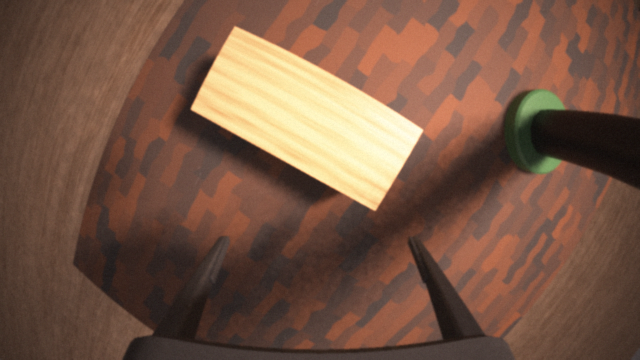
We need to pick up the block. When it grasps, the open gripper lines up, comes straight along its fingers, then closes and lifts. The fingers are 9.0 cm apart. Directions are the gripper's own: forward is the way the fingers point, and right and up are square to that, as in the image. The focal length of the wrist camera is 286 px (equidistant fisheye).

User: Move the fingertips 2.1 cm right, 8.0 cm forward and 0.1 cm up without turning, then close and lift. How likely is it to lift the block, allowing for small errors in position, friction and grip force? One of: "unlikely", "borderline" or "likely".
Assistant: unlikely

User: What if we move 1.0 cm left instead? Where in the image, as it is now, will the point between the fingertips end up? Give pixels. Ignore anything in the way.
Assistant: (298, 240)

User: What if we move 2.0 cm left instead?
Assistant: (277, 240)

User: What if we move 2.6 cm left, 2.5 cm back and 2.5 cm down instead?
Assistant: (263, 310)

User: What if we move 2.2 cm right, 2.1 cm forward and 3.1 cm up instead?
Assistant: (362, 166)
